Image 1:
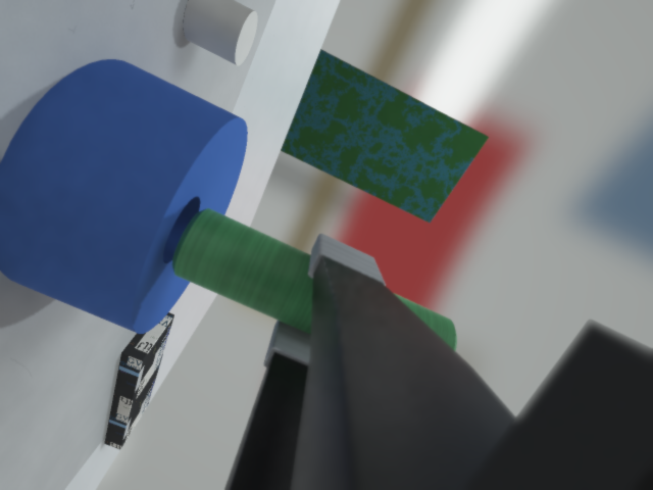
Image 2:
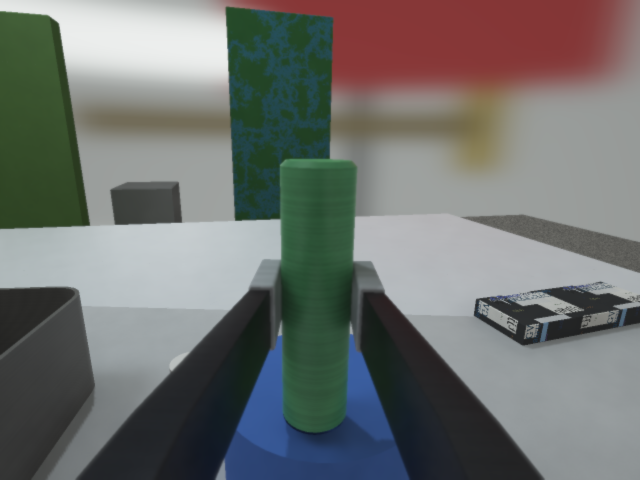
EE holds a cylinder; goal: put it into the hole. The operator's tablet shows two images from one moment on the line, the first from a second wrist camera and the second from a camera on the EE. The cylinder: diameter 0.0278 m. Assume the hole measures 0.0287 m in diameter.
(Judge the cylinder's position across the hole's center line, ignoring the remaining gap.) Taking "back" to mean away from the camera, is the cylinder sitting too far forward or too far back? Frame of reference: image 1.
too far forward
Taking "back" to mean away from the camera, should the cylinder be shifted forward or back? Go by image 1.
back
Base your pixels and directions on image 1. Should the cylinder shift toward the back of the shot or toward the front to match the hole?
Toward the back
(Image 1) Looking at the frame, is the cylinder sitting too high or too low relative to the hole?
Too low
